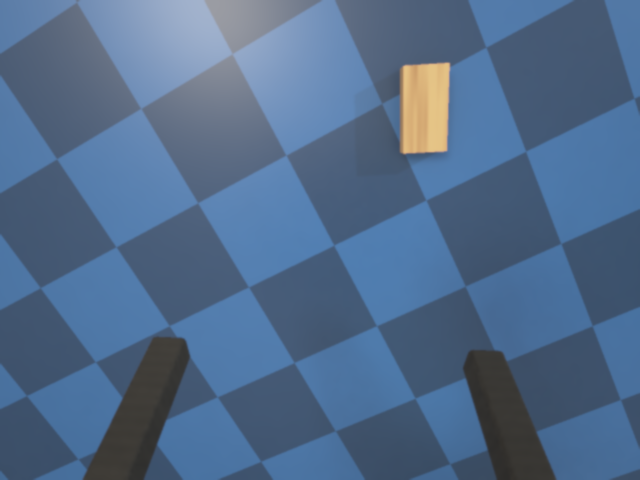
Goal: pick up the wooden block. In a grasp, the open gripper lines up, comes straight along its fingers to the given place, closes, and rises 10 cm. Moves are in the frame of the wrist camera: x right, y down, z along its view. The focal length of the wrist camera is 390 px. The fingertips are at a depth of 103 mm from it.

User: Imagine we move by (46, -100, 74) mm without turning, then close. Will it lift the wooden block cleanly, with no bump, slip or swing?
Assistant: Yes.
